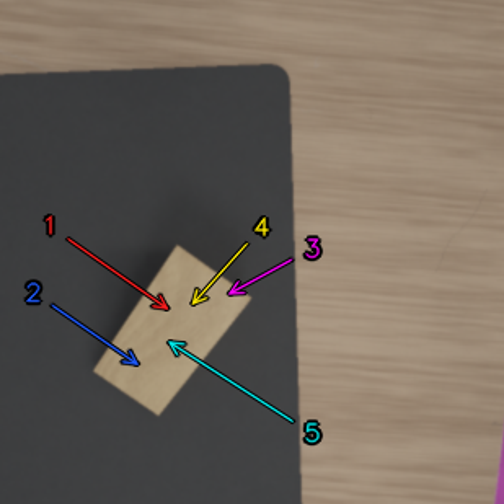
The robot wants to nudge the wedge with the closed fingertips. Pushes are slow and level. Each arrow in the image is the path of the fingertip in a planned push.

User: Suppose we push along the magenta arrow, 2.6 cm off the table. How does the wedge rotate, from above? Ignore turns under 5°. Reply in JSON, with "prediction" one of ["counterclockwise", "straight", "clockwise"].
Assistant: {"prediction": "straight"}
